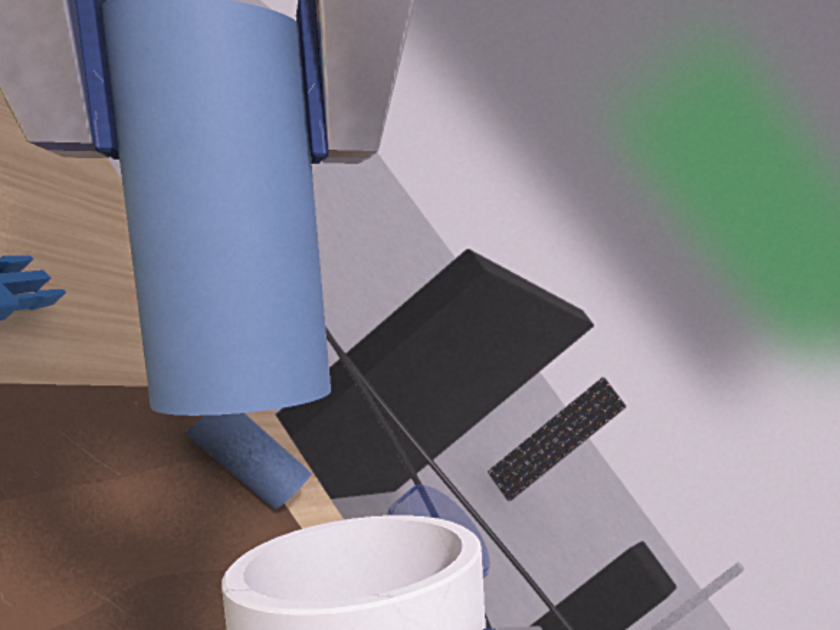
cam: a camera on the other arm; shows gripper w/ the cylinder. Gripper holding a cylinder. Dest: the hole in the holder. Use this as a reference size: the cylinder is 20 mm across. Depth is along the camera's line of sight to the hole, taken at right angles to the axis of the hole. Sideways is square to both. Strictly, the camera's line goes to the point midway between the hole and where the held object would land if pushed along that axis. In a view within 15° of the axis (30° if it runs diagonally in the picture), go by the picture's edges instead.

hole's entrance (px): (357, 555)
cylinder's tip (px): (244, 397)
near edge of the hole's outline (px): (367, 596)
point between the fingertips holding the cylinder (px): (219, 157)
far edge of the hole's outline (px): (349, 523)
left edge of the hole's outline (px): (243, 574)
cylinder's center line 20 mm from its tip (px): (227, 234)
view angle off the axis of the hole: 69 degrees
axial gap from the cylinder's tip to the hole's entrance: 19.4 mm
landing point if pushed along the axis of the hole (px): (260, 545)
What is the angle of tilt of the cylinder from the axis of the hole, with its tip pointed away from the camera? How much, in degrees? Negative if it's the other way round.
0
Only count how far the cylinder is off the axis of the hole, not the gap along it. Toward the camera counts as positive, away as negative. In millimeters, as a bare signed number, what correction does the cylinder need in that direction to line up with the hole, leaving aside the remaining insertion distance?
9.3
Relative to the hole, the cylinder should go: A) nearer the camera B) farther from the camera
A
